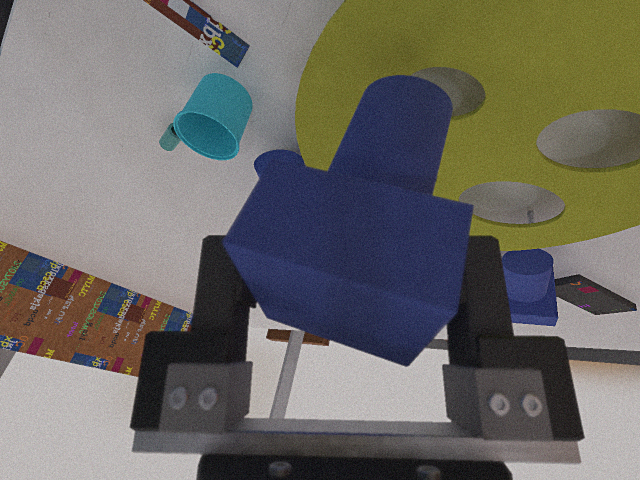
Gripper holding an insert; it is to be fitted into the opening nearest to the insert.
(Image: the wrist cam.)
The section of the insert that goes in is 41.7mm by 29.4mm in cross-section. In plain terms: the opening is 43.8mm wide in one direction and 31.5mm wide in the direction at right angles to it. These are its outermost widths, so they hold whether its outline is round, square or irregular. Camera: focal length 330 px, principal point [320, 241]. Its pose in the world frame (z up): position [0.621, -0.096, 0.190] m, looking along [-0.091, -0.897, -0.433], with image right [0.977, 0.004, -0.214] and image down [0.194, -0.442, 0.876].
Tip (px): [405, 105]
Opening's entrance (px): [442, 95]
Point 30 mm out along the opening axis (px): [439, 137]
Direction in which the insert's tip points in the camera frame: [0.34, -0.81, 0.47]
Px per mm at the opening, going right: 2.0
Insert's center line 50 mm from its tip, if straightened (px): [393, 193]
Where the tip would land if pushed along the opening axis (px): [411, 68]
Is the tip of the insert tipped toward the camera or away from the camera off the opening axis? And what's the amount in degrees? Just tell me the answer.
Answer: Away, 5°
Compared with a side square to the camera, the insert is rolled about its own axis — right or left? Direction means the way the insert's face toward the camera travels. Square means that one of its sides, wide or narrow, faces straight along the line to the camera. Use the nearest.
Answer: Left
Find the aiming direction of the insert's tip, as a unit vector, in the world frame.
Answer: [0.13, -0.06, -0.99]
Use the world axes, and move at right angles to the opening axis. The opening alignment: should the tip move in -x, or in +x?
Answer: +x
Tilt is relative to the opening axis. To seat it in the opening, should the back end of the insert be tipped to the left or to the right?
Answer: right
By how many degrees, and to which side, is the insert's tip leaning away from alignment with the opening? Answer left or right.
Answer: 7 degrees, right
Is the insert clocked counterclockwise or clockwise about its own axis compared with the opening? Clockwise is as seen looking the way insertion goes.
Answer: Counterclockwise
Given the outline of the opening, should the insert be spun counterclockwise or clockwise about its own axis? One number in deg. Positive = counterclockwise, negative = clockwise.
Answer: -14
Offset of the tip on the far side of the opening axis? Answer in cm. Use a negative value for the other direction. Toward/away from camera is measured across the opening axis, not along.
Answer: -1.60
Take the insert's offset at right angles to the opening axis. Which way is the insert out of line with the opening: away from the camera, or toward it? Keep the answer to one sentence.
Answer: It is out of line toward the camera.
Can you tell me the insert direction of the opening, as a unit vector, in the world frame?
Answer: [0.00, 0.00, -1.00]
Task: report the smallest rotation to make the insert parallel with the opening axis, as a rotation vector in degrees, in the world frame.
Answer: [4, 8, 0]
